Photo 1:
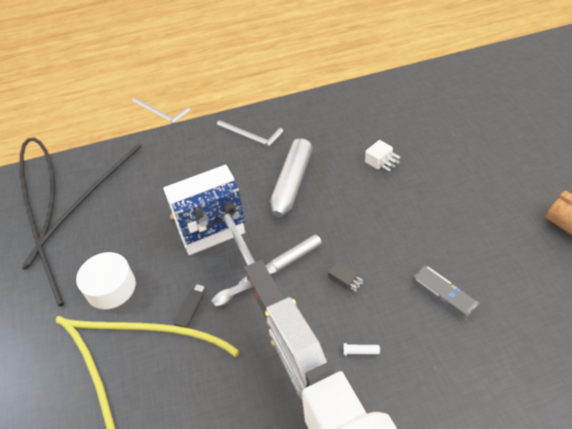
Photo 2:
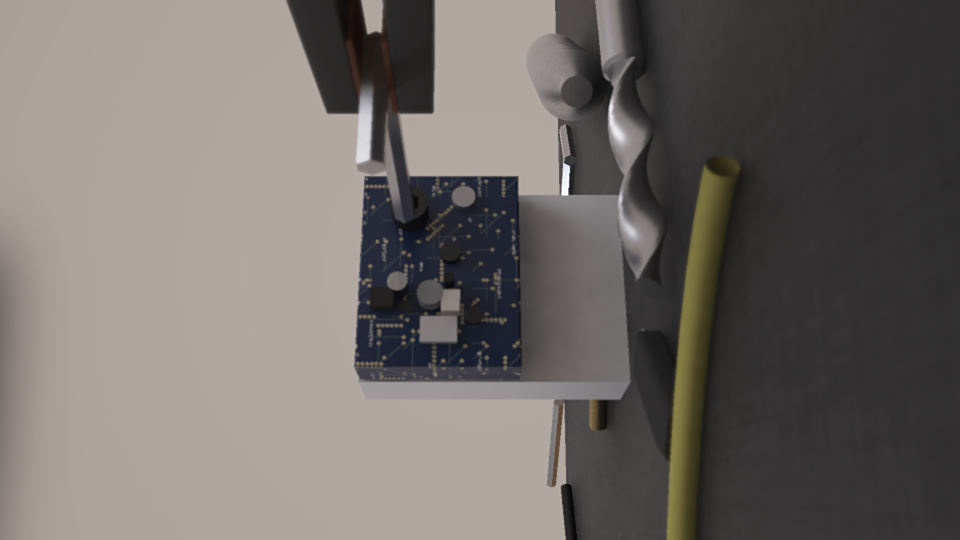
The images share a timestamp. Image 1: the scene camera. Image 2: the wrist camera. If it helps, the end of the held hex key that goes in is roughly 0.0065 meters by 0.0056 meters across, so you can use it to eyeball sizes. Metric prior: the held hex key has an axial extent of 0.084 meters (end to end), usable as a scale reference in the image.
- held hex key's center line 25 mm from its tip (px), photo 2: (398, 174)
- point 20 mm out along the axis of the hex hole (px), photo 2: (403, 170)
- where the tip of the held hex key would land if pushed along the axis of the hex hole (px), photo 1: (225, 213)
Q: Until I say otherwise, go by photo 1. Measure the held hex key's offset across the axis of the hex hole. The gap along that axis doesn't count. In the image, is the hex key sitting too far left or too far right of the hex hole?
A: Left
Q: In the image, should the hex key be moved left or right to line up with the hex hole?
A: Right
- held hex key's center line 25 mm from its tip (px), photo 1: (236, 234)
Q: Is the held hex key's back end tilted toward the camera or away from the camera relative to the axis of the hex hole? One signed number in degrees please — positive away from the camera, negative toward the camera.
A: 0
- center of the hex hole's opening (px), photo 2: (408, 202)
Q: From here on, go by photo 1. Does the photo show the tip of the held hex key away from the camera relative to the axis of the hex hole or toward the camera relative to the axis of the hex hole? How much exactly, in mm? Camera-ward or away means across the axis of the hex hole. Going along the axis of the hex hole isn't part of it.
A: 1.5 mm toward
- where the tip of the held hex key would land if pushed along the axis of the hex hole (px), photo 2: (406, 219)
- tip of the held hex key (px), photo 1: (226, 216)
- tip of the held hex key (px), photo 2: (405, 214)
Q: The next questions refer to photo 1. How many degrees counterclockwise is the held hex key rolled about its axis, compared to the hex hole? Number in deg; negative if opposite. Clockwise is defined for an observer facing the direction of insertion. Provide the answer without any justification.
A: 0
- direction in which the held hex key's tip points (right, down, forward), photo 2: [0.00, 0.38, 0.93]
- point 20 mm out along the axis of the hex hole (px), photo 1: (238, 226)
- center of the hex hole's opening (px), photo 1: (231, 211)
